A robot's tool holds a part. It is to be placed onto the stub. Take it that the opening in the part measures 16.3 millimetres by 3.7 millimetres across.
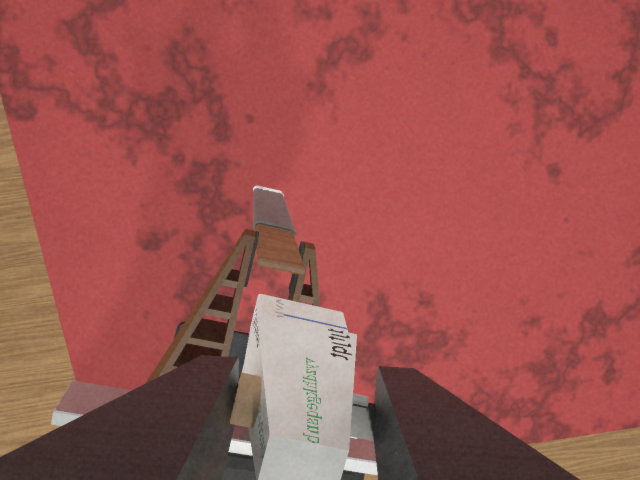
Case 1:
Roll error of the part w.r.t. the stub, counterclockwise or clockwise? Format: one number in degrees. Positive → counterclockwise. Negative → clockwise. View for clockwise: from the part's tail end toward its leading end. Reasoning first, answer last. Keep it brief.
Across its leading end, its midline runs from (254, 309) to (339, 328)
Matched to the stub, that would run from (254, 309) to (339, 328)
So it's rolled about 0°
Final answer: 0
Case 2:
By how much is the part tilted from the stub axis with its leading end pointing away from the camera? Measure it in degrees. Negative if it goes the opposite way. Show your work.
If it were straight, the part would be seen about 21° from end-on
It's seen about 20° from end-on
Its tail end leans 21 - 20 = 1° toward the camera, so its leading end points away from the camera
Final answer: 1
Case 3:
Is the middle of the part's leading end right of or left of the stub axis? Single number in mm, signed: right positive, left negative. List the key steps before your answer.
Leading end at (297, 319), stub at (281, 267)
Gap along the axis ≈ 36.6 mm
Pushed straight on, it lands at (288, 277)
Its miss has a component of 5.0 px right
Scale that way ≈ 3.28 px/mm
Offset = 5.0 / 3.28 = 1.5 mm
Final answer: 1.5
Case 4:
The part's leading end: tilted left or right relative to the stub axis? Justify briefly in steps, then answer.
Leading end at (297, 319)
50 mm back along its center line: (301, 428)
If it were straight, that would be at (320, 428)
The difference has a component of 18.3 px left
At about 6.21 px/mm, that's 18.3 / 6.21 = 2.9 mm
Its tail end leans asin(2.9 / 50) = 3° that way, so its leading end points right
Final answer: right
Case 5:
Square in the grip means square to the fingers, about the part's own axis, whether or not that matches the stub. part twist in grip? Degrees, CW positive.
+11°
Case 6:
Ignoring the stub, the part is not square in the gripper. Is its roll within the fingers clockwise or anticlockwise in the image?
Clockwise
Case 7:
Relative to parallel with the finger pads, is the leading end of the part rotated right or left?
left
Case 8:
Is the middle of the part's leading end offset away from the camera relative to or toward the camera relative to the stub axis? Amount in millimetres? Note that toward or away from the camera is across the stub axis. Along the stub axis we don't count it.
away, 3.5 mm
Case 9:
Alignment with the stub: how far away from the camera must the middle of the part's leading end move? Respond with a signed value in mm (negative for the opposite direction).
-3.5
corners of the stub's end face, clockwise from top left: (260, 260), (303, 269), (302, 273), (259, 264)
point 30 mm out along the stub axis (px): (286, 298)
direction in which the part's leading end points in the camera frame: [-0.05, -0.22, 0.97]
